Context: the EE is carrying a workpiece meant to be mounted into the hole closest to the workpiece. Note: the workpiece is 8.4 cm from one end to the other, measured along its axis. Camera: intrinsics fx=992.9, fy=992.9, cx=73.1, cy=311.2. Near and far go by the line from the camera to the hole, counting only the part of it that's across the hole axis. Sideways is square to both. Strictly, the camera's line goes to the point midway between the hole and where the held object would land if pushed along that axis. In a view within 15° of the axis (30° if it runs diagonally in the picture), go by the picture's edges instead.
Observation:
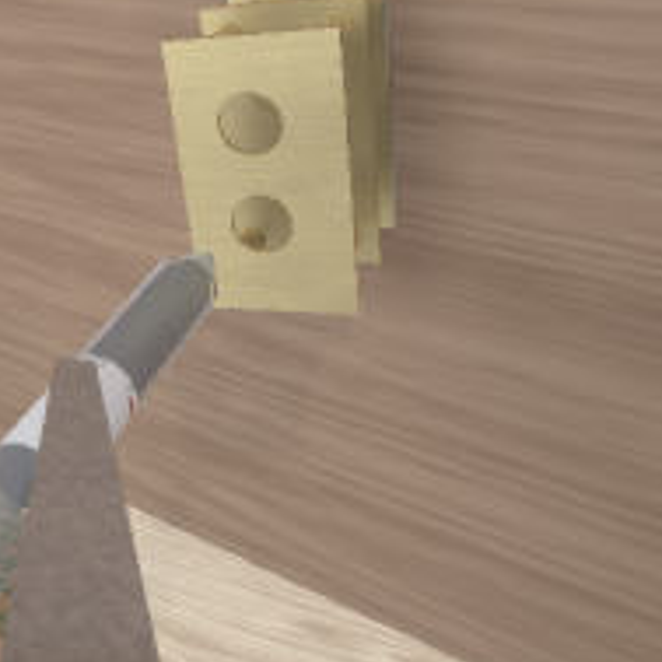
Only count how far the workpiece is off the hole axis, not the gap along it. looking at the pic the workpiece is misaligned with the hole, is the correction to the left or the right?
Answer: to the right
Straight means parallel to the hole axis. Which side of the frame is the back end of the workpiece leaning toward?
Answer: Left
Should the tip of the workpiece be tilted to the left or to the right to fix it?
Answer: The tip should be tilted to the left.
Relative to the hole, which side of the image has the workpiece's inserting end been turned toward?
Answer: Right
